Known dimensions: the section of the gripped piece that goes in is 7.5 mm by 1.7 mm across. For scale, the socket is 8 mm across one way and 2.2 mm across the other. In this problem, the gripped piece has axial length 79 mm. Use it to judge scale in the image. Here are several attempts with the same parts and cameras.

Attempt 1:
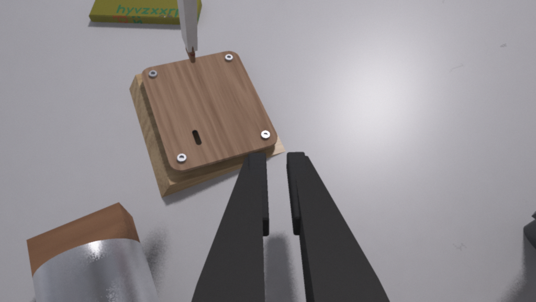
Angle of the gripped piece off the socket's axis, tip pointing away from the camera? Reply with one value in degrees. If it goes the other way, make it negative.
0.0
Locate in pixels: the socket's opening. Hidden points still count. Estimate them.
(196, 137)
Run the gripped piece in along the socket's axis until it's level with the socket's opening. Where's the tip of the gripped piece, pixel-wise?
(196, 137)

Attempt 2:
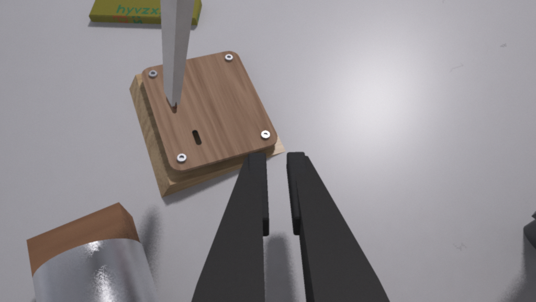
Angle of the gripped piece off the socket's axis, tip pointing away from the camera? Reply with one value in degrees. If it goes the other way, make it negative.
+4.9
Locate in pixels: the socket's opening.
(196, 137)
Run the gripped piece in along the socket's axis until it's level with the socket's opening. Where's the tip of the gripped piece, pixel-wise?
(177, 144)

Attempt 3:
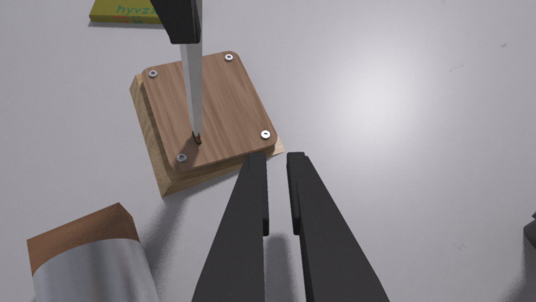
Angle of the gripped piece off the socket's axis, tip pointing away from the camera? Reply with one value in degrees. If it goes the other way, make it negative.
0.0
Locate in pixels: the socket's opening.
(196, 137)
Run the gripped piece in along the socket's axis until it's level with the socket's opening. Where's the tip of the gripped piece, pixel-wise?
(196, 137)

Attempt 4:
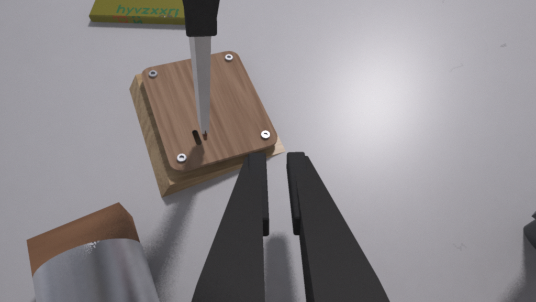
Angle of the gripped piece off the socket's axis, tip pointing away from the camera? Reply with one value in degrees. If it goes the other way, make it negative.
0.0
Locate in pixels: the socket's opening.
(196, 137)
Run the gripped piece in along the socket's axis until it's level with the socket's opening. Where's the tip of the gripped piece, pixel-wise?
(204, 140)

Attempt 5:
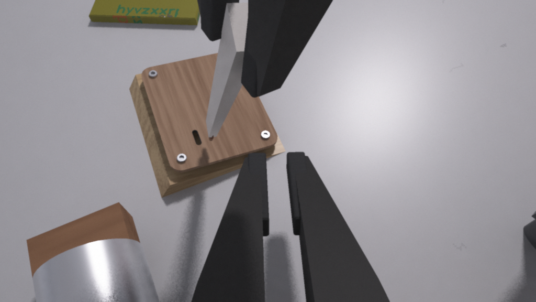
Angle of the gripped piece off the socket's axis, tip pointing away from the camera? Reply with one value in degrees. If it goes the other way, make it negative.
+15.9
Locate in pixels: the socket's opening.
(196, 137)
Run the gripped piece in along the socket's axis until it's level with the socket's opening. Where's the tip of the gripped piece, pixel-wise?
(210, 143)
